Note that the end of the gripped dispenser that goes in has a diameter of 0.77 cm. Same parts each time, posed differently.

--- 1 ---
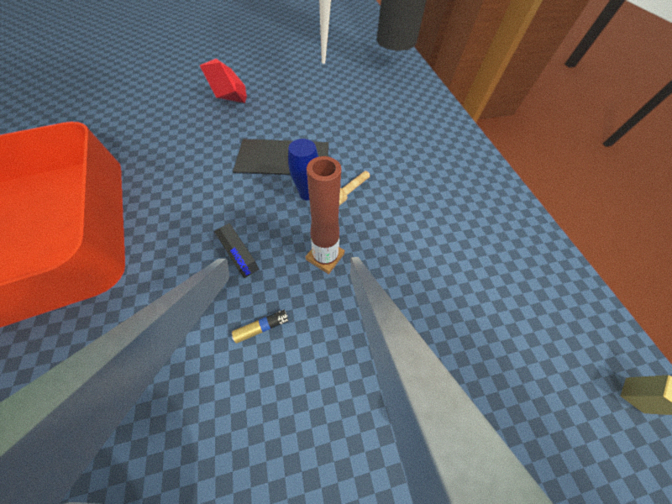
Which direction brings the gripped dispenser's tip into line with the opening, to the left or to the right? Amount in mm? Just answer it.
0 mm

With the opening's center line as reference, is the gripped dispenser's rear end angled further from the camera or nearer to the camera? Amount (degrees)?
nearer, 7°

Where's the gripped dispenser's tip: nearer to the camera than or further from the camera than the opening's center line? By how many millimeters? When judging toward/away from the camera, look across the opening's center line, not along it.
further, 18 mm

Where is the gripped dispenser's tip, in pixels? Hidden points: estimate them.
(323, 62)

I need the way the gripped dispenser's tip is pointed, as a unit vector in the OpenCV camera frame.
[-0.07, 0.38, 0.92]

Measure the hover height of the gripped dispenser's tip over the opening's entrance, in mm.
47 mm

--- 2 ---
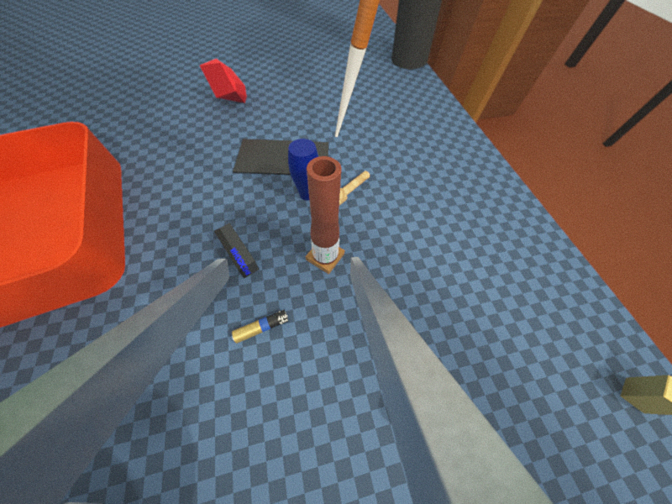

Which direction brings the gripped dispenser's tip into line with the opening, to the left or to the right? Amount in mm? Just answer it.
left, 7 mm

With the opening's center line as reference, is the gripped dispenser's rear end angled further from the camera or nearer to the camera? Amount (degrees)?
further, 3°

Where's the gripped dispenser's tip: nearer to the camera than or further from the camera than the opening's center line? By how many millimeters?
further, 25 mm

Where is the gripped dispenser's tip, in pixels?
(336, 136)

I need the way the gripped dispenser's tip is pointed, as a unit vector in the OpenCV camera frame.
[-0.22, 0.52, 0.82]

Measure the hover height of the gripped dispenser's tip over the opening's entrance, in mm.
3 mm

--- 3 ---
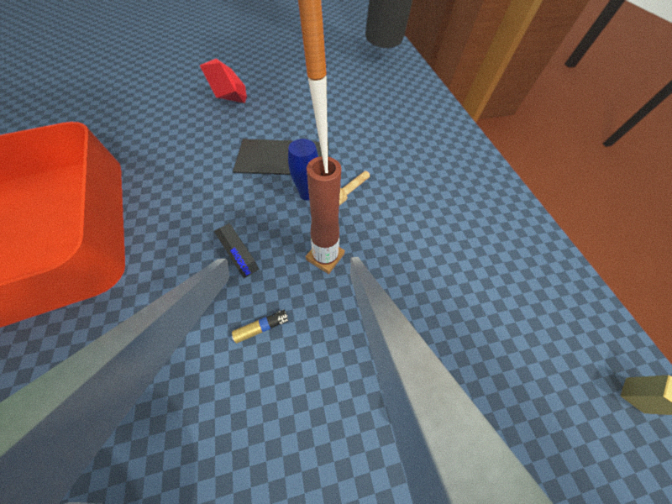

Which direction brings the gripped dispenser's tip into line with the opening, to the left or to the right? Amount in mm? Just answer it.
left, 1 mm

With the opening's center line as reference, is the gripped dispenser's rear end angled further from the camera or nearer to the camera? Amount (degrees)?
further, 7°

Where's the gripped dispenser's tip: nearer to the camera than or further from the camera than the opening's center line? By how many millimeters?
nearer, 5 mm

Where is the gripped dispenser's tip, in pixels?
(326, 172)

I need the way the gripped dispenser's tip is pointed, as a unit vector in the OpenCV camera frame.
[0.05, 0.59, 0.80]

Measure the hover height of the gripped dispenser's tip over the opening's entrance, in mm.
2 mm
